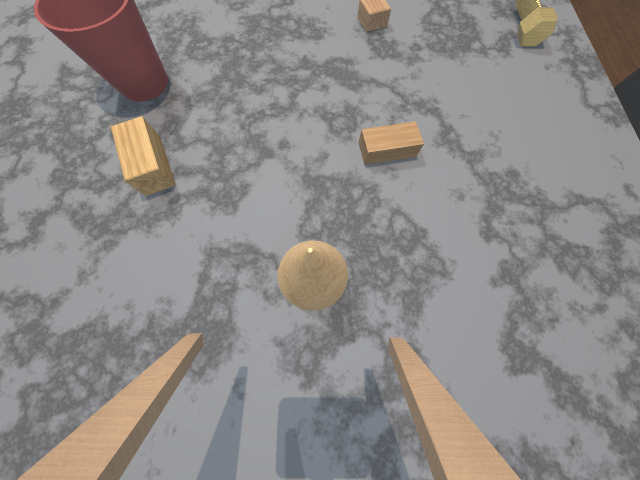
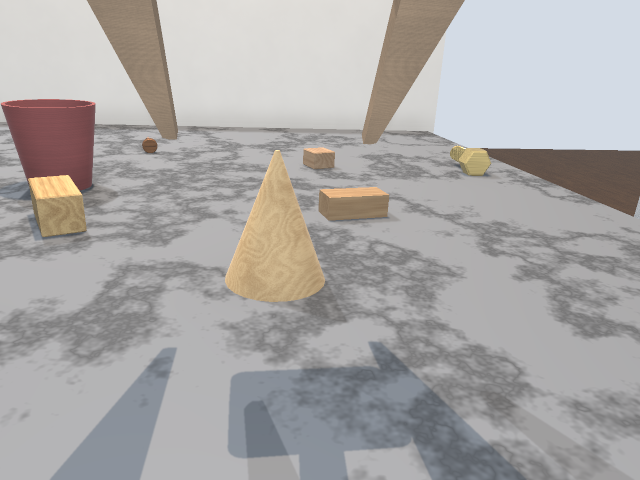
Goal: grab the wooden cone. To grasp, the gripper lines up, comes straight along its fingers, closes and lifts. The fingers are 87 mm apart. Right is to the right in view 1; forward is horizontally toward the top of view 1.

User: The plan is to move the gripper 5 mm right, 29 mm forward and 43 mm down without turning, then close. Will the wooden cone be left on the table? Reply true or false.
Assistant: true
